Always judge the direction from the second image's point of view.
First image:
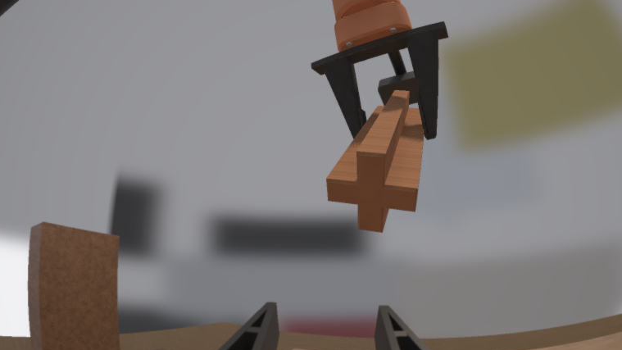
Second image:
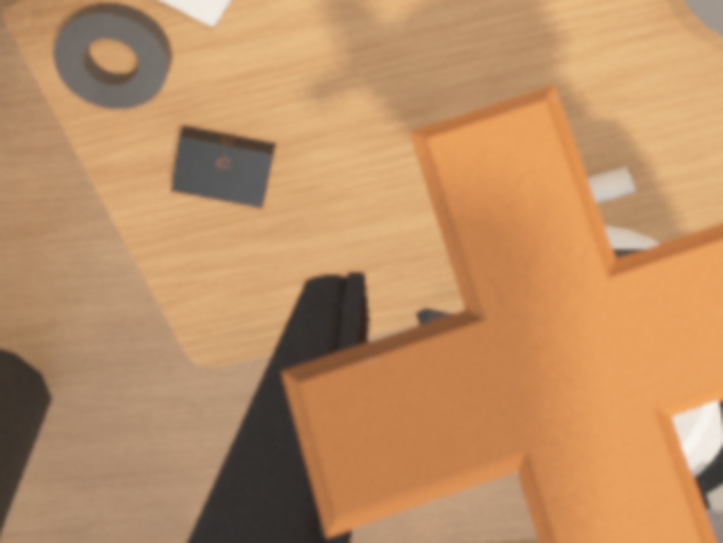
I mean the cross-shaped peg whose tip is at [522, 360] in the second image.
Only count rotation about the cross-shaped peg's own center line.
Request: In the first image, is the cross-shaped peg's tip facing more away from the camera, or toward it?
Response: toward
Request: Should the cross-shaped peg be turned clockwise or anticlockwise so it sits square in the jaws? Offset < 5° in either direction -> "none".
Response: clockwise
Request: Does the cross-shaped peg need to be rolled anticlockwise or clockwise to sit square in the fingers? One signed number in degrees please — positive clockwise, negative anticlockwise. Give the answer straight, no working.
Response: 18
